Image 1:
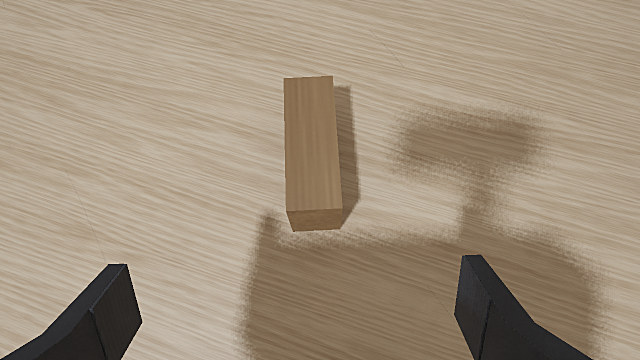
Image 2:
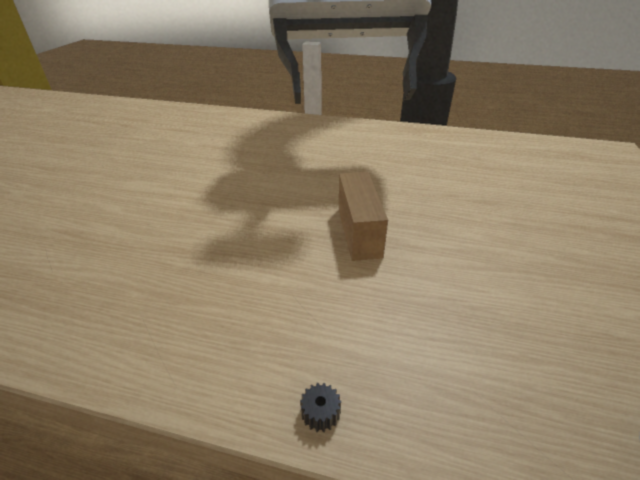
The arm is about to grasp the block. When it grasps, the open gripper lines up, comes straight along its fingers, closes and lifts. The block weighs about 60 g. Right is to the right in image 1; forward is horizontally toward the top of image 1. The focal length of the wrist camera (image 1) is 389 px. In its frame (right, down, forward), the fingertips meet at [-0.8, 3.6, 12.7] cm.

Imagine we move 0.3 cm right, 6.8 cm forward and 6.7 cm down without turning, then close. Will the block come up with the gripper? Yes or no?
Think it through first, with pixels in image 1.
Open fingertips: [217, 178] and [408, 173]
Their height above the table: 3.4 cm
Way in: clear.
The fingers overlap it by 2.2 cm from their tips.
Width at the pads: 2.9 cm
Once gripped, the pads press on it head-on.
Weight: about 60 g
Center of mass: [312, 155]
The pads can hold that.
Answer: Yes
